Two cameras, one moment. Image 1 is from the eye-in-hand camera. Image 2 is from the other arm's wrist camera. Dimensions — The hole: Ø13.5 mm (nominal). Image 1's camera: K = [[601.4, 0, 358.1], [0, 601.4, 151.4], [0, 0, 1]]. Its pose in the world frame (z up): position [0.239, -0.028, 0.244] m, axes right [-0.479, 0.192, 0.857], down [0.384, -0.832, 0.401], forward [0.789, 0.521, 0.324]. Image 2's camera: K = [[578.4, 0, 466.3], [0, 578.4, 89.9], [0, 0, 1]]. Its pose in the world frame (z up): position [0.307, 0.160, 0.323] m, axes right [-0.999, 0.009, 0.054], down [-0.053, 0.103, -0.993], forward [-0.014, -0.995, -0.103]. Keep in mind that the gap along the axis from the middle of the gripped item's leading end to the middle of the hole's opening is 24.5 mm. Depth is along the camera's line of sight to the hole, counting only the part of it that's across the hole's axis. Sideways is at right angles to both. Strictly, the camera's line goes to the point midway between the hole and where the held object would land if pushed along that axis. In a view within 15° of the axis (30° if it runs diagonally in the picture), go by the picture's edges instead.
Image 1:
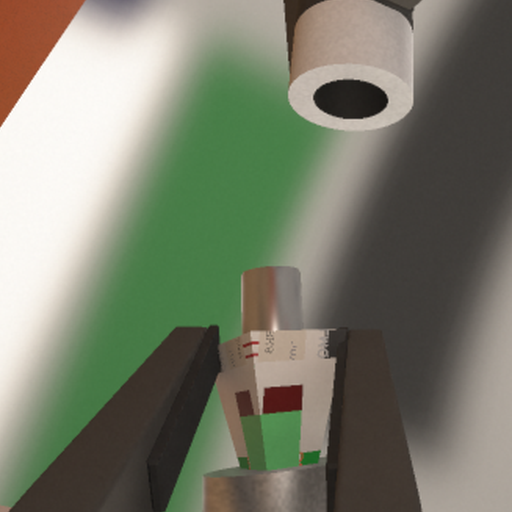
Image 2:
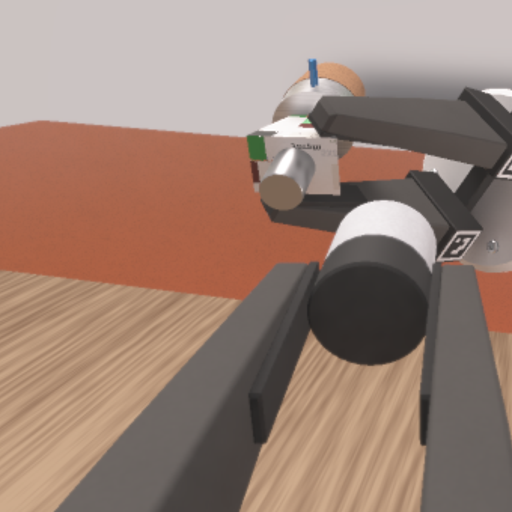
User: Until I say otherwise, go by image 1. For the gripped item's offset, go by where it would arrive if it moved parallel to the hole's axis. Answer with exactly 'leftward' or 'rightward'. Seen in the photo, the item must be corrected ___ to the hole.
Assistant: rightward
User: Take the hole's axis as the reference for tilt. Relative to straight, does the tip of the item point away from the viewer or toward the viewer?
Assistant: toward
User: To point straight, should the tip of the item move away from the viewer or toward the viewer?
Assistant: away
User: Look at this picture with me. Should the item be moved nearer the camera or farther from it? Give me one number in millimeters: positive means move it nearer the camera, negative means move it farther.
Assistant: +28.3 mm
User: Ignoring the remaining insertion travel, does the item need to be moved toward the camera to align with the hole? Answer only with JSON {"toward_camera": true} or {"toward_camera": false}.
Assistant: {"toward_camera": true}
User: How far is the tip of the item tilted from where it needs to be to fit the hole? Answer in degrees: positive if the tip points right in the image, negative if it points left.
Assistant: -8°
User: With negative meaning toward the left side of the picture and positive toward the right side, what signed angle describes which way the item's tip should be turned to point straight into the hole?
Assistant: +8°
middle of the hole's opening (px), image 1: (350, 100)
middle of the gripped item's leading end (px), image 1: (270, 272)
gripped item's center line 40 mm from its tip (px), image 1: (279, 499)
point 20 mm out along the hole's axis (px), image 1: (345, 203)
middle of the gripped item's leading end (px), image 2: (280, 192)
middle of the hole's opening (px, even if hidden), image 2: (385, 246)
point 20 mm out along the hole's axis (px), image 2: (396, 204)
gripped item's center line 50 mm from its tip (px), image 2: (324, 107)
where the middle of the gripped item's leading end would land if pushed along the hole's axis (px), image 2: (246, 242)
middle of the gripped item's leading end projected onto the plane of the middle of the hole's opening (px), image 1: (282, 163)
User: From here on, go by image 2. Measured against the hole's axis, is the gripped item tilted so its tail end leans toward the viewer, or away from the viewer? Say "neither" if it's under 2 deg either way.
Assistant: toward
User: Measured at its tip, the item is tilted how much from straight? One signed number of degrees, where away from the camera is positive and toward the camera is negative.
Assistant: +8°
